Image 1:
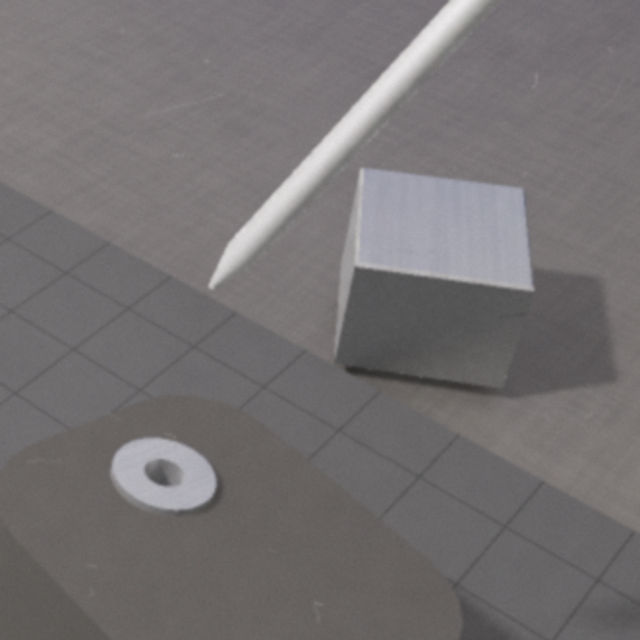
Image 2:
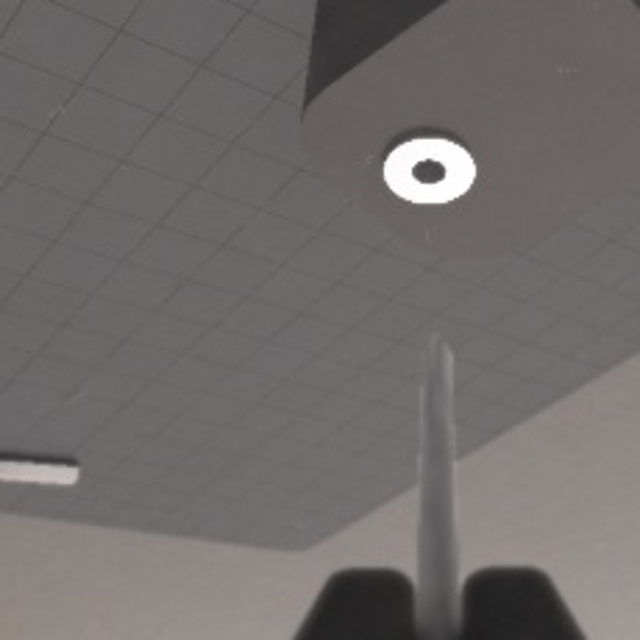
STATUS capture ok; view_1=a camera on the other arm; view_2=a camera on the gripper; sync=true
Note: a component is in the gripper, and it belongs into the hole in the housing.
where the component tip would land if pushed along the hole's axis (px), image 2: x=435, y=175
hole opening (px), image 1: x=164, y=472

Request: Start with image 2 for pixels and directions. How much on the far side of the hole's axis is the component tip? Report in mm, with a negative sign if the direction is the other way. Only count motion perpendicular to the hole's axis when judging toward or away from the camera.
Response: 0.6

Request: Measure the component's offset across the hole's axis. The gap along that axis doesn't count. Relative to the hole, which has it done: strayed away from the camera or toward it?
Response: away
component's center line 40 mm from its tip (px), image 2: x=438, y=557
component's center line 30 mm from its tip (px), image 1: x=405, y=76
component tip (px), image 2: x=436, y=334

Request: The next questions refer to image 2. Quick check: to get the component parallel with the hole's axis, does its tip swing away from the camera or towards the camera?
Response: towards

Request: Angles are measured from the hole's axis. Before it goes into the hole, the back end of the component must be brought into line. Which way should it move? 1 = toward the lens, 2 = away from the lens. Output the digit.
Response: 2
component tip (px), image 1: x=210, y=287
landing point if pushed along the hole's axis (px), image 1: x=159, y=476
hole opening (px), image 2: x=429, y=172
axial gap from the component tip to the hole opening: 27.3 mm
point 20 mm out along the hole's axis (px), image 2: x=429, y=283
